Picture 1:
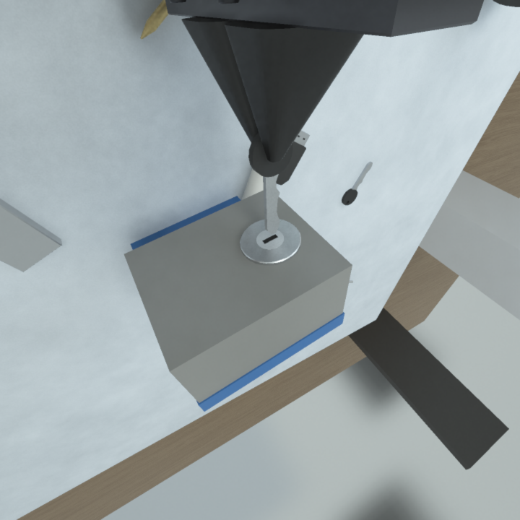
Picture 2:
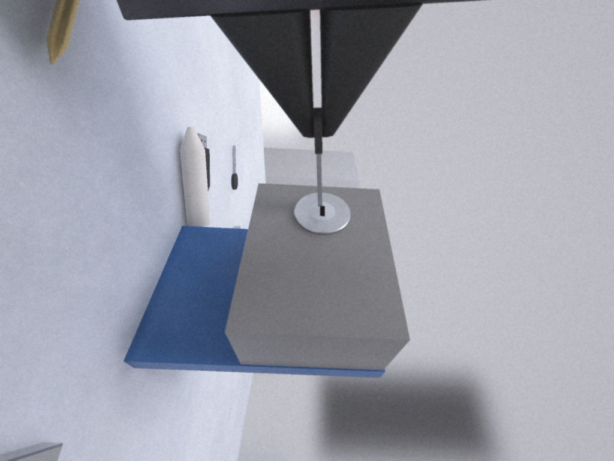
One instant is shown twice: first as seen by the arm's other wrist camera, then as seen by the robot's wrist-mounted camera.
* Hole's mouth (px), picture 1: (270, 239)
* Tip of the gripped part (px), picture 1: (272, 232)
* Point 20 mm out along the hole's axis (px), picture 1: (266, 206)
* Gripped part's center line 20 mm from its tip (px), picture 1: (272, 195)
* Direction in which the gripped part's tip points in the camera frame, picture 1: [0.04, 0.74, 0.67]
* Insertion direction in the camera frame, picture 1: [0.11, 0.64, 0.76]
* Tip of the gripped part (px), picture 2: (320, 205)
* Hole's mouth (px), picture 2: (322, 211)
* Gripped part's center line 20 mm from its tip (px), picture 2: (319, 170)
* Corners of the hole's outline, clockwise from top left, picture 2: (319, 205), (324, 206), (325, 216), (319, 216)
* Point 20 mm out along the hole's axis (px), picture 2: (325, 180)
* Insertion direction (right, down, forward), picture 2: [-0.04, 0.65, 0.76]
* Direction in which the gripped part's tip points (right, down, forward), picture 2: [0.04, 0.74, 0.67]
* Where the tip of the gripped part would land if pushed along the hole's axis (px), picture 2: (319, 207)
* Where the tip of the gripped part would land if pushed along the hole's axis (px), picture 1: (273, 235)
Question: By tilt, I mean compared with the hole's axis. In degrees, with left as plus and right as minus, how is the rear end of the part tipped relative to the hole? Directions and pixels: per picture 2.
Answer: +6°
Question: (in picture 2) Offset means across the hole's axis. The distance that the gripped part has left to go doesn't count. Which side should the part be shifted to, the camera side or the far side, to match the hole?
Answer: The camera side, 2.4 mm.
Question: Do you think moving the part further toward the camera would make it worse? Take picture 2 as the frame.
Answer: No
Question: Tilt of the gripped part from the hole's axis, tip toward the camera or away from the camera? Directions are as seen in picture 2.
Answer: Toward
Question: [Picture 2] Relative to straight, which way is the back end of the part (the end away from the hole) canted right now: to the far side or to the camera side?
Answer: Far side
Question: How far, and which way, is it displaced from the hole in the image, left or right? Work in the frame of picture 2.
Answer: 1.5 mm left
